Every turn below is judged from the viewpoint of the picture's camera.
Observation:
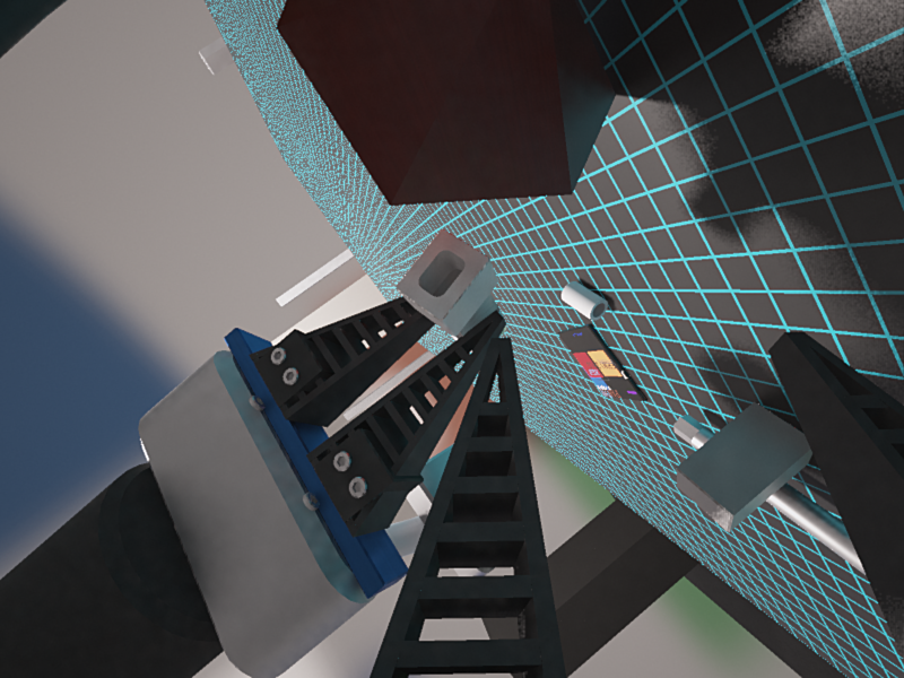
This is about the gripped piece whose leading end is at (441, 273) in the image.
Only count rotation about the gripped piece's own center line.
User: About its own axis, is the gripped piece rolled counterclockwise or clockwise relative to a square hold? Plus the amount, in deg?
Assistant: 13° counterclockwise
